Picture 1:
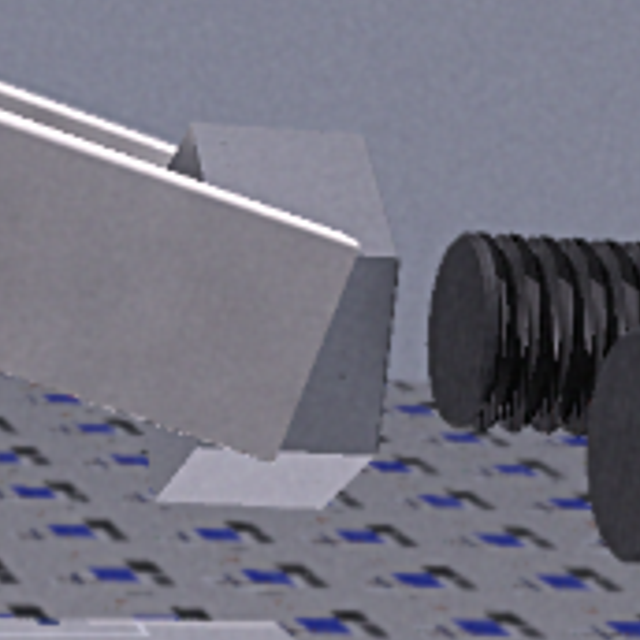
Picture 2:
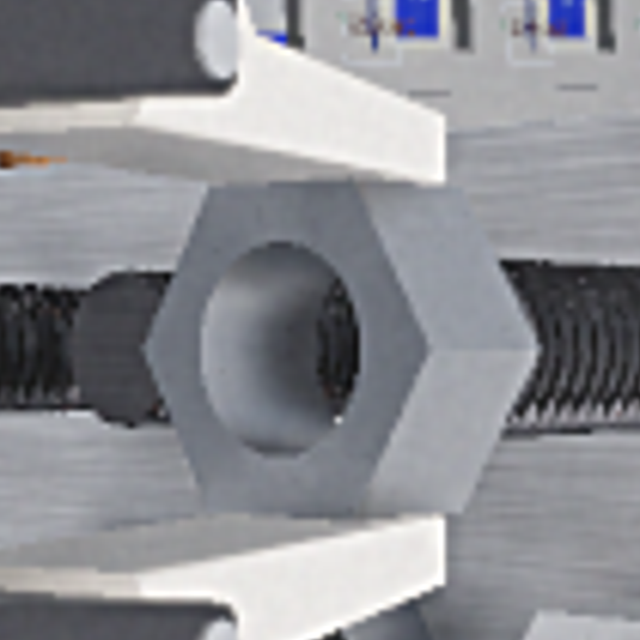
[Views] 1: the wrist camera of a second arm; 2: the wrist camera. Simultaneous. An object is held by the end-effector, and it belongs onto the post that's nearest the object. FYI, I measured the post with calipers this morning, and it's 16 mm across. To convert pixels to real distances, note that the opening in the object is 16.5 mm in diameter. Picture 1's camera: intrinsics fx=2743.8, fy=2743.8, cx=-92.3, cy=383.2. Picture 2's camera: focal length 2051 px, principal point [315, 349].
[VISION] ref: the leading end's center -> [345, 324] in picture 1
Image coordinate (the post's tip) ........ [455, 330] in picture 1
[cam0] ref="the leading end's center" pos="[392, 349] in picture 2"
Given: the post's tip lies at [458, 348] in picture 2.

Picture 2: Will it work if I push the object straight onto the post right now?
Yes. It's lined up and straight, so push it straight on.
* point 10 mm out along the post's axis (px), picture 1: [329, 323]
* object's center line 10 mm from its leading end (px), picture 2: [309, 349]
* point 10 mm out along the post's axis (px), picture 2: [382, 348]
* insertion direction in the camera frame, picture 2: [0.66, 0.00, 0.75]
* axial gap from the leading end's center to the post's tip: 9 mm
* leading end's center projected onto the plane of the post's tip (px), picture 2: [458, 349]
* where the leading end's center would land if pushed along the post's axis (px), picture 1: [455, 330]
